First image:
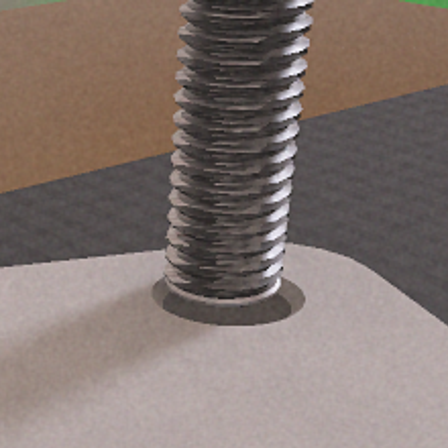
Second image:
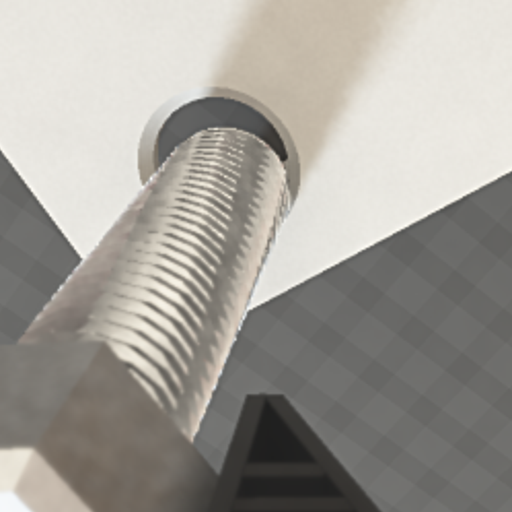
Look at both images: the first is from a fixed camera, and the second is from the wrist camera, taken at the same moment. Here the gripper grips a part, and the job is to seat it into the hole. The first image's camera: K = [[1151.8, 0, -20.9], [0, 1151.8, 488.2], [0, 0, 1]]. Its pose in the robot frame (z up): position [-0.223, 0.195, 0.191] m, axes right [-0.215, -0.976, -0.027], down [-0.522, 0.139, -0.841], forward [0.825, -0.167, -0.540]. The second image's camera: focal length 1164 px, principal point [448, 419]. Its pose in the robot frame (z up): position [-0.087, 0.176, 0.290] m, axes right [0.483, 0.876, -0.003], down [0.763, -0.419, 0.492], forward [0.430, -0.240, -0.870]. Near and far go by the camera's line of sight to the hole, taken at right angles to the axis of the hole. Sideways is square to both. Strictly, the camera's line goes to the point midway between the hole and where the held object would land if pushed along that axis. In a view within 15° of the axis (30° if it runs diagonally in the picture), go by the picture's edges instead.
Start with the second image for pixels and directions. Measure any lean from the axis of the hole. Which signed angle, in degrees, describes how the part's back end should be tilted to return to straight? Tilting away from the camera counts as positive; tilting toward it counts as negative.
+2°
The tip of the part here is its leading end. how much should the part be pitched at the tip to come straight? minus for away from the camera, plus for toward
+2°
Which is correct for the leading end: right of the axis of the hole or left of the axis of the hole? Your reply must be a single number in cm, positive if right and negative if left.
0.3
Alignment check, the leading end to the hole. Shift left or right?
Left
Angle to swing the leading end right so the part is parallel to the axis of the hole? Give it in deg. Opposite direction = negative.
-1
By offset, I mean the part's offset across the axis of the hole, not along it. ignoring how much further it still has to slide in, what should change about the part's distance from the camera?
make it closer
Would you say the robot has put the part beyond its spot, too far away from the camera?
Yes
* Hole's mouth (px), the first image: [227, 294]
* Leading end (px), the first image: [221, 284]
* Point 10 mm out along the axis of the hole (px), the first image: [232, 237]
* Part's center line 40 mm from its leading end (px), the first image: [243, 38]
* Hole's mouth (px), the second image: [219, 169]
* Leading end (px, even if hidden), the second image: [229, 187]
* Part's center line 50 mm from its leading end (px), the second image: [157, 307]
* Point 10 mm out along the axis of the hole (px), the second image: [207, 189]
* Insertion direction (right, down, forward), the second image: [0.00, -0.49, 0.87]
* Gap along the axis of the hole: 0.0 cm
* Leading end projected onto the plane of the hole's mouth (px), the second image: [229, 186]
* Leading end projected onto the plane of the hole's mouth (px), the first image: [221, 287]
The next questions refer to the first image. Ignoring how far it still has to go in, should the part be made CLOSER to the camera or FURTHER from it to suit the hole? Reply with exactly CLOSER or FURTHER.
CLOSER
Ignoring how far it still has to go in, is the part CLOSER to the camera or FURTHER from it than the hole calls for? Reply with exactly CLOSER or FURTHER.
FURTHER
